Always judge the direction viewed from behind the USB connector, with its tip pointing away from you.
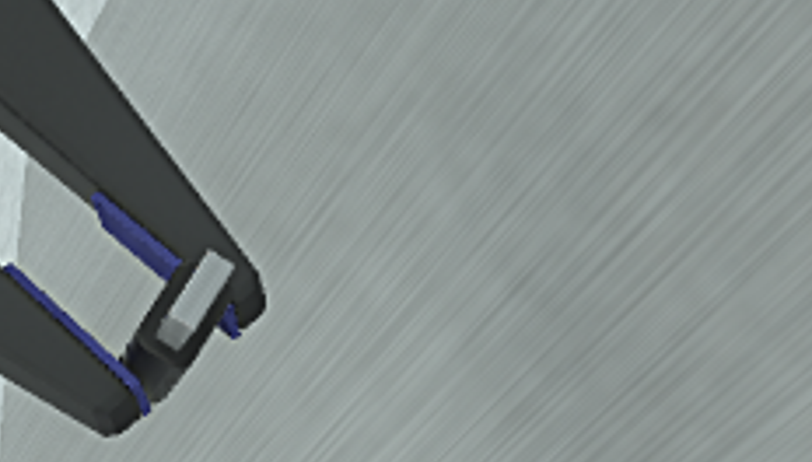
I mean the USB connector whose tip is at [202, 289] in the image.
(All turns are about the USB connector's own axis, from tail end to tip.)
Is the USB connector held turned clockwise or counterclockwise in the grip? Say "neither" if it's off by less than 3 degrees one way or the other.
Clockwise
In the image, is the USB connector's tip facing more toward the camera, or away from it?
Toward
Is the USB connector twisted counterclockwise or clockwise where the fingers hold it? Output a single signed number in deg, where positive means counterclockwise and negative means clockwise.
-17
